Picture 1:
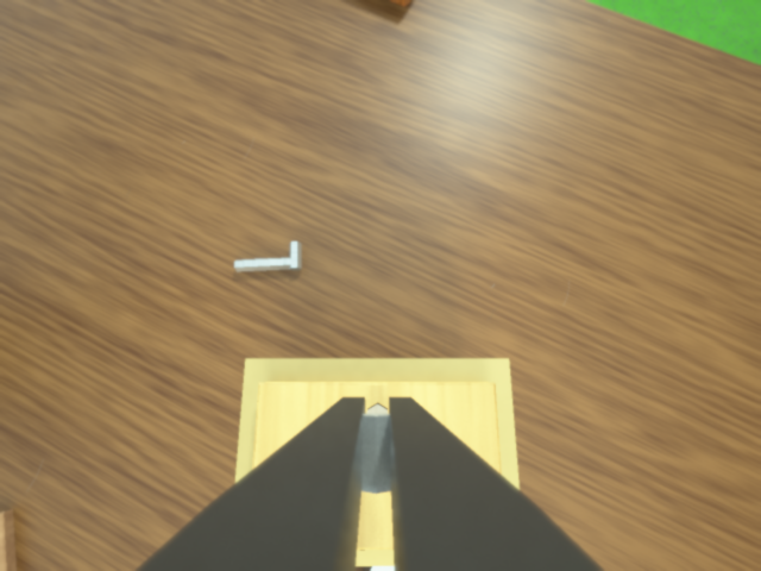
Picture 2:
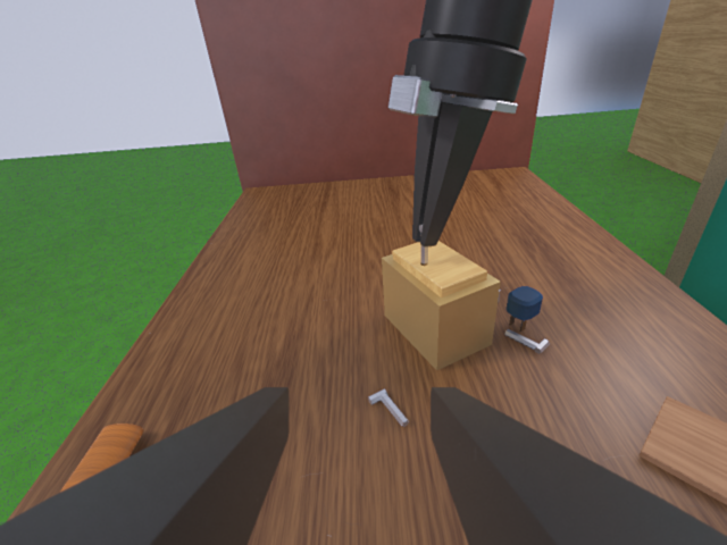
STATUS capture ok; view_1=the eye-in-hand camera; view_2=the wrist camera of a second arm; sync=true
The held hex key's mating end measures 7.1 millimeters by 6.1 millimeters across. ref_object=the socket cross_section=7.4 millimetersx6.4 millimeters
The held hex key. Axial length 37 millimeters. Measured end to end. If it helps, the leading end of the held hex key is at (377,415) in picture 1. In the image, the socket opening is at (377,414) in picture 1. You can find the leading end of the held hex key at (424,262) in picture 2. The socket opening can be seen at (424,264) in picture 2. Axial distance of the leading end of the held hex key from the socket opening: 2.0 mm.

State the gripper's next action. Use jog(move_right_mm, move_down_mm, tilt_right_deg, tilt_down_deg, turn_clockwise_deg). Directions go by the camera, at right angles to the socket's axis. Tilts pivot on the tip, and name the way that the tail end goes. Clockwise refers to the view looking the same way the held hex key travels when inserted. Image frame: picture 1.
jog(0.1, -0.1, 0, 0, 0)
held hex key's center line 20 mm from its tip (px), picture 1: (377,423)
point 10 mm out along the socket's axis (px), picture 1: (377,418)
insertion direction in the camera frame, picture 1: [0.00, 0.24, 0.97]
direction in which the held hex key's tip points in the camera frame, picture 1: [0.00, 0.24, 0.97]
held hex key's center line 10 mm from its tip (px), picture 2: (424,252)
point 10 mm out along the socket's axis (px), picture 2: (424,254)
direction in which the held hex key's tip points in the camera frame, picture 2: [0.07, 0.85, 0.53]
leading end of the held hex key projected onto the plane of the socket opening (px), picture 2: (424,264)
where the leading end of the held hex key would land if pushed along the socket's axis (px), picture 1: (377,415)

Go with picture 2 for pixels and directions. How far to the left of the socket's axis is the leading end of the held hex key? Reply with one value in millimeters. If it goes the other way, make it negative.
-0.1
